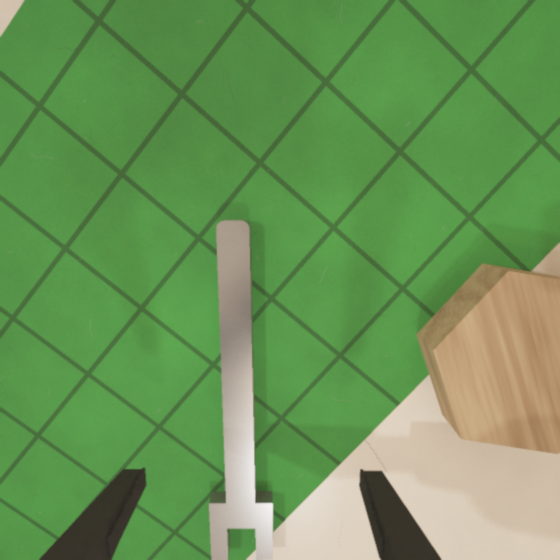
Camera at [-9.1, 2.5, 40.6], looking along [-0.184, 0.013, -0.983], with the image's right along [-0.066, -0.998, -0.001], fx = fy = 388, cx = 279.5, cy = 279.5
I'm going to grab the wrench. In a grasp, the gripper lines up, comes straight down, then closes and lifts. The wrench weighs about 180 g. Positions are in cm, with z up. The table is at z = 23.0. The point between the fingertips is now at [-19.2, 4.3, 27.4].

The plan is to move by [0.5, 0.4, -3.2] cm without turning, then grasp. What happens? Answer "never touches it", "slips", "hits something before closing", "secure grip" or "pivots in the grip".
never touches it
